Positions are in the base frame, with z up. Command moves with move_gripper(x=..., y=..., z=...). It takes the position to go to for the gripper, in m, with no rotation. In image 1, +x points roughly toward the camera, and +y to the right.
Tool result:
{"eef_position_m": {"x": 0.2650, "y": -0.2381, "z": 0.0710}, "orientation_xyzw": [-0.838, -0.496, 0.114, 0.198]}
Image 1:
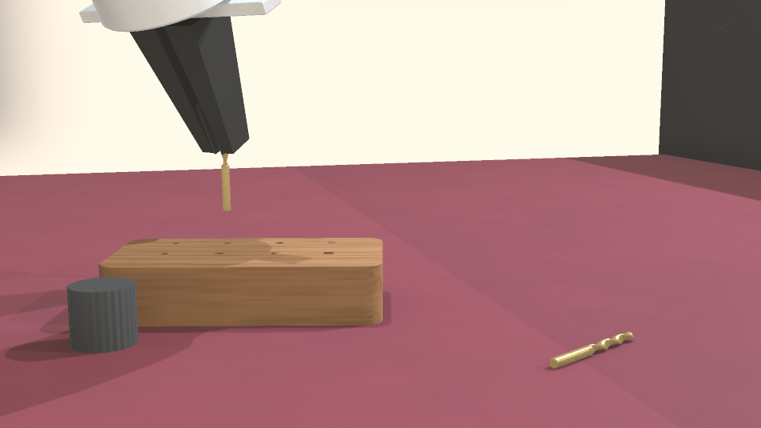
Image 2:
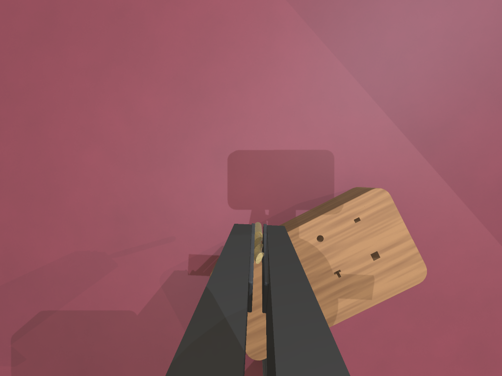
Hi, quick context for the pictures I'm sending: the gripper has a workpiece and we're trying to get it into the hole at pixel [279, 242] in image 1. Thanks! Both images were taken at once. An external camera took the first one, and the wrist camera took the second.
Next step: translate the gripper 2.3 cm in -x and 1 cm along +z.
move_gripper(x=0.2420, y=-0.2381, z=0.0810)
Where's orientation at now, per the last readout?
[-0.838, -0.496, 0.114, 0.198]
